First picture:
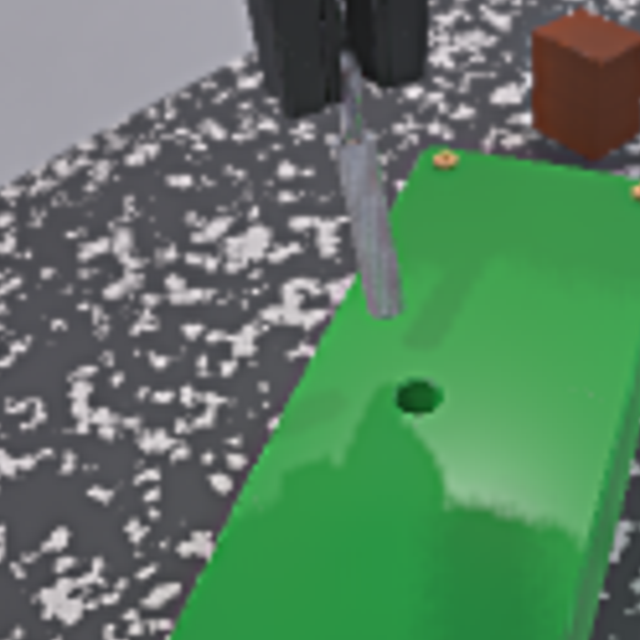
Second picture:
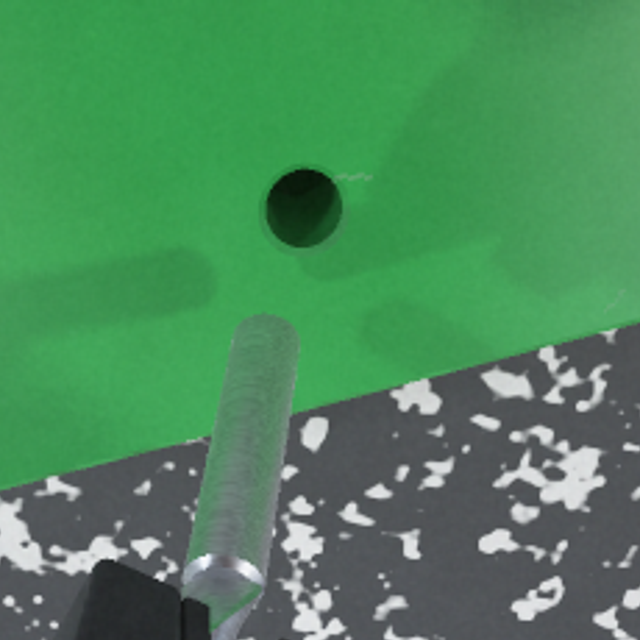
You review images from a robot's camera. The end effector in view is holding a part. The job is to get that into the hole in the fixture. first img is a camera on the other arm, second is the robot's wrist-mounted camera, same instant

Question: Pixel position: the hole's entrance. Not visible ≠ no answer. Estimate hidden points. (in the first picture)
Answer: [418, 395]
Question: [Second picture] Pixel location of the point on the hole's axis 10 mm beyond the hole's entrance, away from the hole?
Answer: [311, 255]
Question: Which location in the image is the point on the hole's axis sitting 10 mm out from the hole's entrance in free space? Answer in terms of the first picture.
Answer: [414, 342]
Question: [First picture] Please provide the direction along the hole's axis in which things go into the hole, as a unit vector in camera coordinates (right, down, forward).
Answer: [-0.01, 0.71, 0.70]
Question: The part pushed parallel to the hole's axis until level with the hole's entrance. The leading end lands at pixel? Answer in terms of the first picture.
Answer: [392, 363]
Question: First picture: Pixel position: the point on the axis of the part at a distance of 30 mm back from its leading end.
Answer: [346, 100]
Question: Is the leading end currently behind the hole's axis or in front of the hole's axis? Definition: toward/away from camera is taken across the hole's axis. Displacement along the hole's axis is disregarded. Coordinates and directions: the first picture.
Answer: behind
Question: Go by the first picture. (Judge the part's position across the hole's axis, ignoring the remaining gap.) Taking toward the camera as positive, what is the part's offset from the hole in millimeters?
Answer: -6.3 mm
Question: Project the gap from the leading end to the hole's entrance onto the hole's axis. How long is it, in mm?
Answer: 9.9 mm
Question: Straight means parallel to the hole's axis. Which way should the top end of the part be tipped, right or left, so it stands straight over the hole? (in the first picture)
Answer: It should be tipped right.
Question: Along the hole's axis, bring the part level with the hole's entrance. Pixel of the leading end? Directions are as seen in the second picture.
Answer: [263, 290]
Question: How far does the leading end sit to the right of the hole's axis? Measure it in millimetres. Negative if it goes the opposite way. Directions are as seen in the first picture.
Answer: -3.2
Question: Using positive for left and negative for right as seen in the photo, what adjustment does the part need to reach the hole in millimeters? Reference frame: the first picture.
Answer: -3.2 mm
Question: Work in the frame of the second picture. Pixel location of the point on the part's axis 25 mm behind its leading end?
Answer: [223, 582]
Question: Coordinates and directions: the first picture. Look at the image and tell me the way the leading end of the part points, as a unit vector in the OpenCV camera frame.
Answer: [0.13, 0.85, 0.51]
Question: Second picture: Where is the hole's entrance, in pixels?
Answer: [304, 211]
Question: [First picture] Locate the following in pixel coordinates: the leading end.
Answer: [388, 312]
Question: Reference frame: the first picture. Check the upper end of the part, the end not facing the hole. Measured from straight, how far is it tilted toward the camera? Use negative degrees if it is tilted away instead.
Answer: -14°
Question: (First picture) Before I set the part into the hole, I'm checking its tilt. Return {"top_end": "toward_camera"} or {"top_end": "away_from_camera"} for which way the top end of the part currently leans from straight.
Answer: {"top_end": "away_from_camera"}
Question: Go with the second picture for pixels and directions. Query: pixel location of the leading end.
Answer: [266, 338]
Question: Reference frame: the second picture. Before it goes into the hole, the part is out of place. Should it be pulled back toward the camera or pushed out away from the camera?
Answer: Pulled back
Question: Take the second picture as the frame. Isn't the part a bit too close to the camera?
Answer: No
